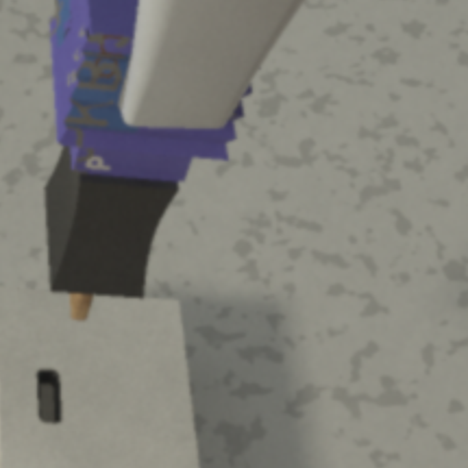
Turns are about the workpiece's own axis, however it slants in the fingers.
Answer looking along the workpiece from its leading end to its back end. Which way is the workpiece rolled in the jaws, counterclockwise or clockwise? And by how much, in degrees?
counterclockwise, 5°
